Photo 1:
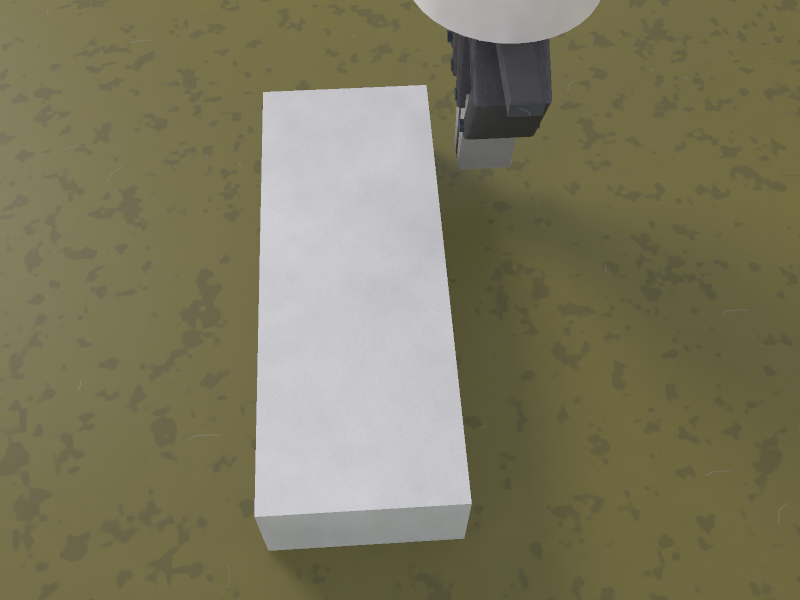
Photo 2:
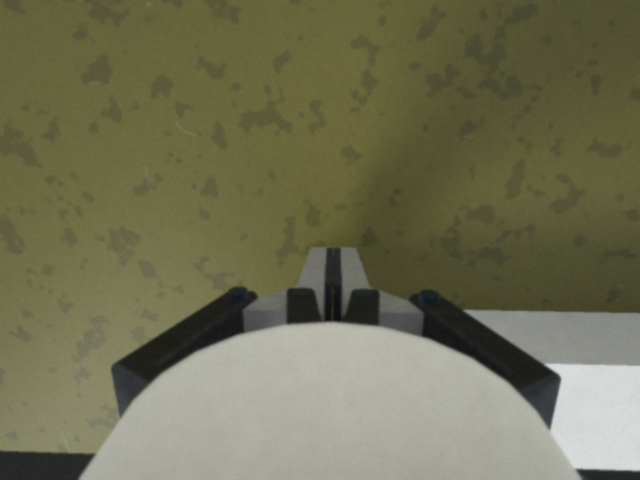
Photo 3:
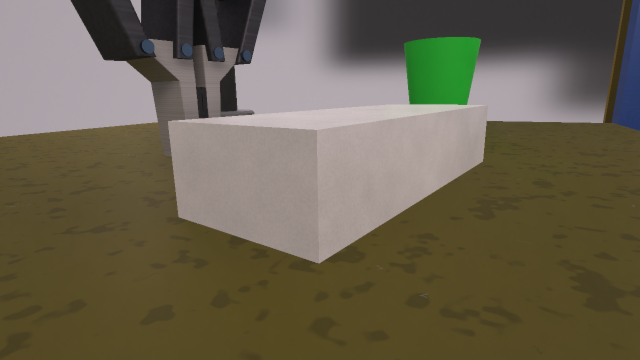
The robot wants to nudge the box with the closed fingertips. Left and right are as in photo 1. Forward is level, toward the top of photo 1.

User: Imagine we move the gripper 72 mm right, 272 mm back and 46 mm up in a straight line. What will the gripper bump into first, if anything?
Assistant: Nothing
